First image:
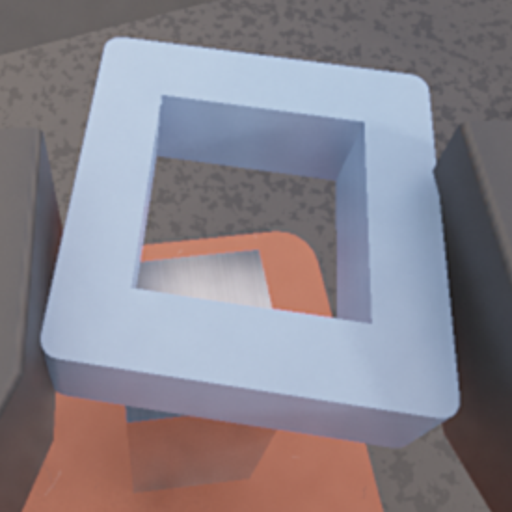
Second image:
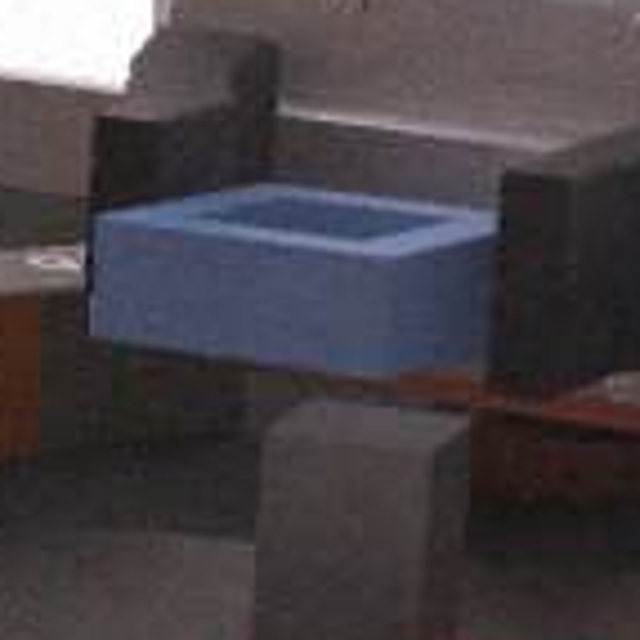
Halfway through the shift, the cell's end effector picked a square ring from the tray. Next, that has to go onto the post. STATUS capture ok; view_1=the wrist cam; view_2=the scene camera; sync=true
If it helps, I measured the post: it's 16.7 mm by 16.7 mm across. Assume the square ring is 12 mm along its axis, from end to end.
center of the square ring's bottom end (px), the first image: (239,251)
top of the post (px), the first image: (197,330)
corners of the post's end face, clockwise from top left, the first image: (112,264), (258,249), (292,403), (126,422)
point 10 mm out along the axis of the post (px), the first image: (202,294)
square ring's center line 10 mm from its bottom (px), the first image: (253,207)
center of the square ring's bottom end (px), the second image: (319,338)
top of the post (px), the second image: (370,424)
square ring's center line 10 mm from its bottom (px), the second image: (323,236)
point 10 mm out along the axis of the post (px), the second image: (377,324)
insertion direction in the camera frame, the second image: [-0.08, 0.97, 0.24]
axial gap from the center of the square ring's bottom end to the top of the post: 8.8 mm
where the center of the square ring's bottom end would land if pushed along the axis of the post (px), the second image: (313,427)
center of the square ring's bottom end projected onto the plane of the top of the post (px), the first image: (232,285)

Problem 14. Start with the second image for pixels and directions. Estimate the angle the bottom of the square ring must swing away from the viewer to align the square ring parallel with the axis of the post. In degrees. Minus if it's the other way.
2

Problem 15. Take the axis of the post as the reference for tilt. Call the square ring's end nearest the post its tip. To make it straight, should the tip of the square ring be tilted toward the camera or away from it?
The tip should be tilted 2° away from the camera.

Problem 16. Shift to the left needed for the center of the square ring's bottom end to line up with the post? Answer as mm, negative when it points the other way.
-5.5

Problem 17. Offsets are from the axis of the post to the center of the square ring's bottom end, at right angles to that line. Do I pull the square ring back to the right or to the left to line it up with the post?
right

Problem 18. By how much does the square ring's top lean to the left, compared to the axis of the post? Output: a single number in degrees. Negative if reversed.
2

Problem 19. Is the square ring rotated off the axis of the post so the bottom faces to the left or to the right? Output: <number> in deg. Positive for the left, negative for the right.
-2

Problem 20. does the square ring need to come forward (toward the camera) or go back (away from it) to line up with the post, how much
back, 3.1 mm

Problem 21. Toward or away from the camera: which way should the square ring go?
Away from the camera

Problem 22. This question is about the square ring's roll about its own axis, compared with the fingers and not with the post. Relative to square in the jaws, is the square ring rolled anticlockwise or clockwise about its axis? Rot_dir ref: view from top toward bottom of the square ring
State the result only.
clockwise

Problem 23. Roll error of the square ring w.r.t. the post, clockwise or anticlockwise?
clockwise

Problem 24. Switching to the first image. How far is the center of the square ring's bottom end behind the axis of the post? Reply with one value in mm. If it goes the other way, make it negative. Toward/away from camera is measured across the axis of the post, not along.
5.7

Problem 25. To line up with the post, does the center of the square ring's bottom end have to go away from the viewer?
no
